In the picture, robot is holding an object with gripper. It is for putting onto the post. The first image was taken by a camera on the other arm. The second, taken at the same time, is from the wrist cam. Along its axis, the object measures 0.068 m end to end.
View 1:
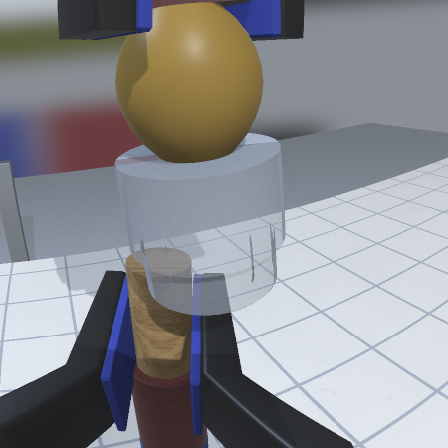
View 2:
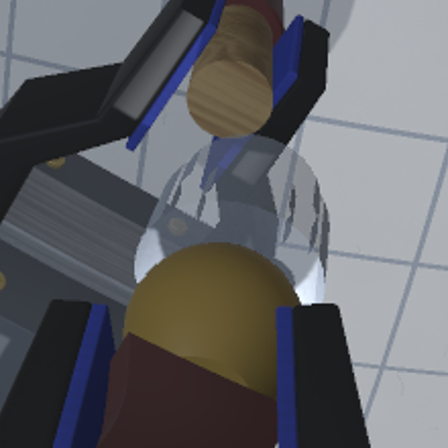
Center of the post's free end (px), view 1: (158, 260)
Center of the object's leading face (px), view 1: (212, 277)
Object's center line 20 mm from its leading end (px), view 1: (200, 174)
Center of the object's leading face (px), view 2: (250, 195)
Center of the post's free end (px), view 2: (229, 100)
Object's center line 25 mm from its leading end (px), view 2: (227, 286)
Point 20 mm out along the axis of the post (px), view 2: (223, 160)
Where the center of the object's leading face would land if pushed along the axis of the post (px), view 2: (250, 187)
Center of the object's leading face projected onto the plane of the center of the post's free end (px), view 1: (212, 289)
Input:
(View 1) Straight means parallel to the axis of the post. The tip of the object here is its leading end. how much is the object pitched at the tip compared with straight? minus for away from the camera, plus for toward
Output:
-2.7°
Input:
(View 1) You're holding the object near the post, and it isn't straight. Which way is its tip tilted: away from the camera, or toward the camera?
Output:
away
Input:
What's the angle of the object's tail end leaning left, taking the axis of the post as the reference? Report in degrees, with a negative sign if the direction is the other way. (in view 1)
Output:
5.4
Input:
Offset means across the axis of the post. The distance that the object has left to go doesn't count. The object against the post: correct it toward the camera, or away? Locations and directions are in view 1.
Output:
away
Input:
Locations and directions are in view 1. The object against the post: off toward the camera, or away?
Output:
toward the camera
